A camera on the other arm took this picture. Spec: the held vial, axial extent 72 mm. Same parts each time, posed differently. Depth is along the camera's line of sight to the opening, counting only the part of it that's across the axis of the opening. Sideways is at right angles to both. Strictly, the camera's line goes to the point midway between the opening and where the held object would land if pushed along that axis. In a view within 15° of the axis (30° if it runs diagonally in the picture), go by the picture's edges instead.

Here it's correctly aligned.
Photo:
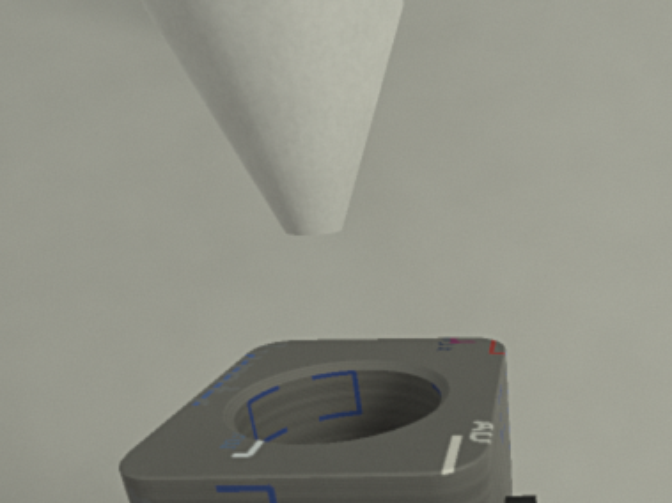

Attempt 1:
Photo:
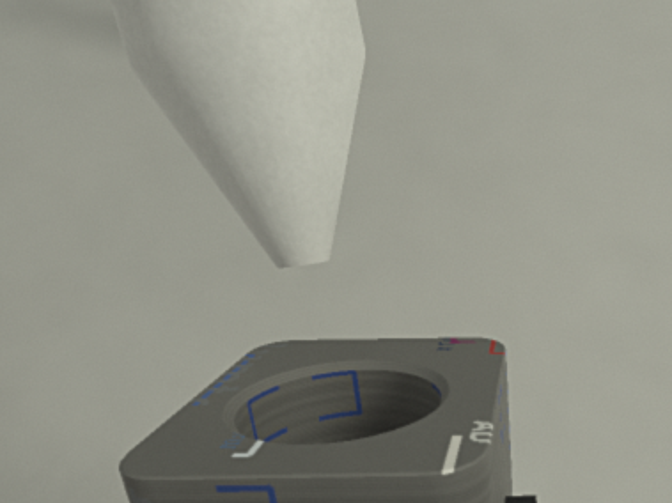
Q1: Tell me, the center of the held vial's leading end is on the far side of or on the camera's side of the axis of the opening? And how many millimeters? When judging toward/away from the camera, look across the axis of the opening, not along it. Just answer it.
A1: far side, 6 mm
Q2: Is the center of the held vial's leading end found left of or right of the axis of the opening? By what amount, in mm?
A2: left, 2 mm
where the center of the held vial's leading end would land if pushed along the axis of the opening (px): (323, 383)

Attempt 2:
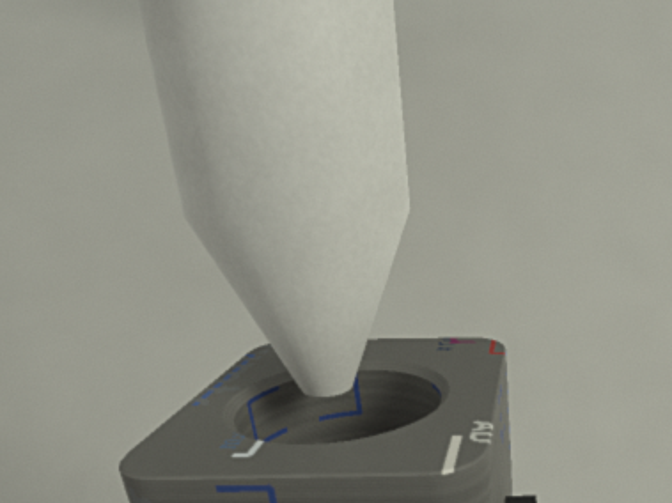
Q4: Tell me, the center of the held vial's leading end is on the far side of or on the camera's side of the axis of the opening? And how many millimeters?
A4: far side, 3 mm
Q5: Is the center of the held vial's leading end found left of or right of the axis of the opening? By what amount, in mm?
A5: left, 2 mm
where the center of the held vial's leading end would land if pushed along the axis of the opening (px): (327, 389)

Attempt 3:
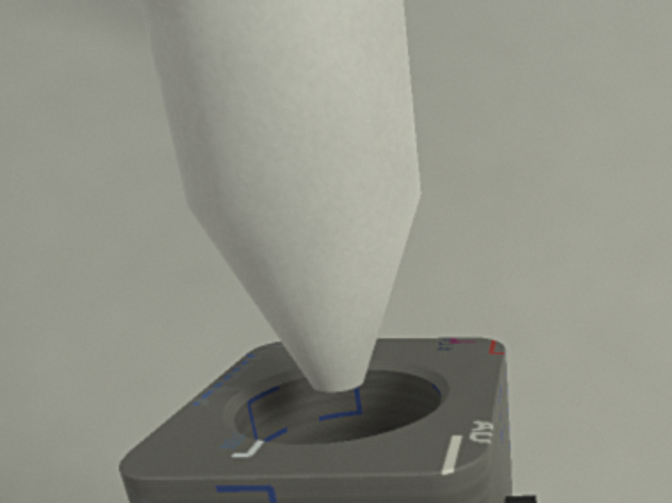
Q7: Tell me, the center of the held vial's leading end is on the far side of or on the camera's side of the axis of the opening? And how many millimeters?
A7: 0 mm
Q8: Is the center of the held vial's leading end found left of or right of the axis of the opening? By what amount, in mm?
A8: 0 mm
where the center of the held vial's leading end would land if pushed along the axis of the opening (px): (340, 396)

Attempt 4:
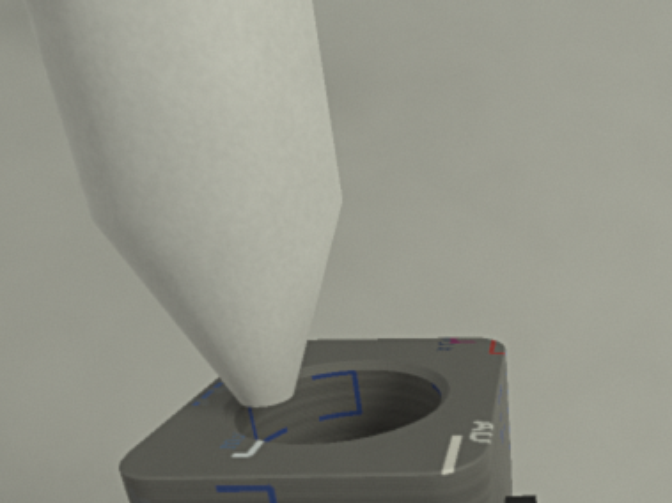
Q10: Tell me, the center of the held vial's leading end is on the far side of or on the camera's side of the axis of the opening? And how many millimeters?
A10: 0 mm
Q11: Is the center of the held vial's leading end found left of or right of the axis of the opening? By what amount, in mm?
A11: left, 10 mm
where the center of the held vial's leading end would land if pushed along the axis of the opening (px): (269, 406)

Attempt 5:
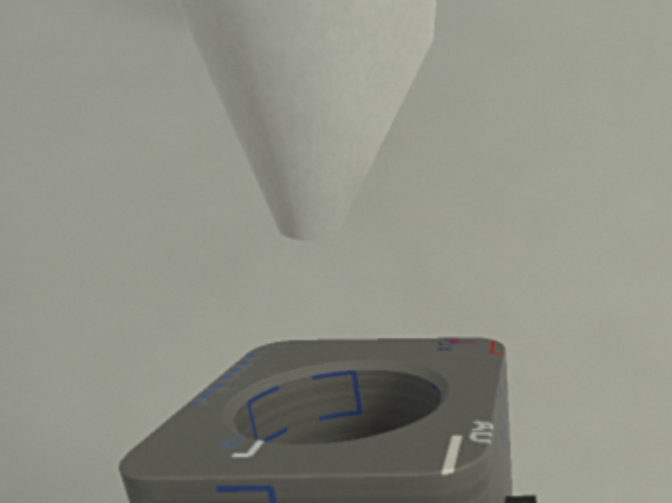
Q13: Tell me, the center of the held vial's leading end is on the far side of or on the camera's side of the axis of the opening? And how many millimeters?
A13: far side, 2 mm
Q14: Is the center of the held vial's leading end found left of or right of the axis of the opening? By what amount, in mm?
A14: left, 1 mm
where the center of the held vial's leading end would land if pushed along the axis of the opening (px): (333, 392)

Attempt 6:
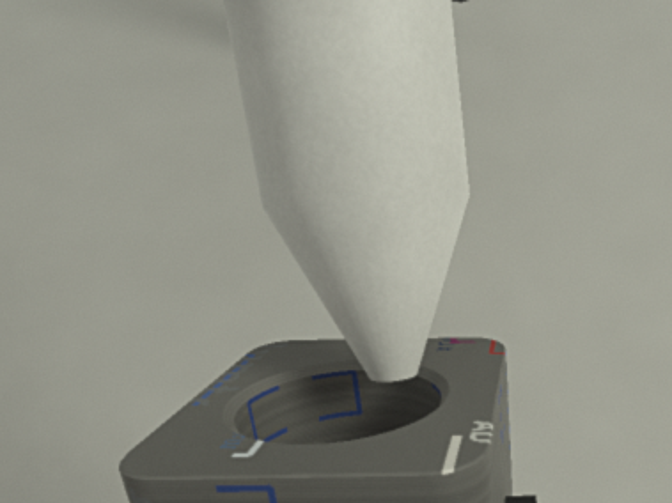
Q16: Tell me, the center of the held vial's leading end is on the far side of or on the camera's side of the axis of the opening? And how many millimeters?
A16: far side, 4 mm
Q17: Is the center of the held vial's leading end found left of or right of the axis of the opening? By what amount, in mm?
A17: right, 8 mm
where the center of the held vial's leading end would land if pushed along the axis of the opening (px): (394, 380)

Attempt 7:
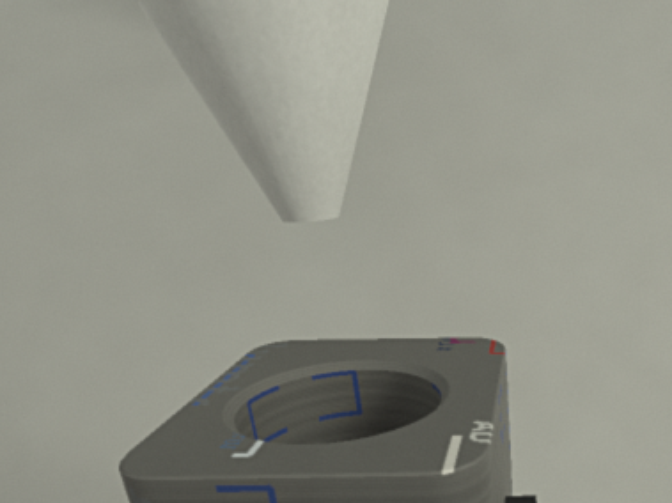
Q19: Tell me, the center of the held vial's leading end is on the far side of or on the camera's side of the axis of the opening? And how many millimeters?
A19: 0 mm
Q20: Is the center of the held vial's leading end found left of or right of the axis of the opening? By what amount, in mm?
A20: 0 mm
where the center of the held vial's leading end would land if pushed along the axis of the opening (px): (339, 395)
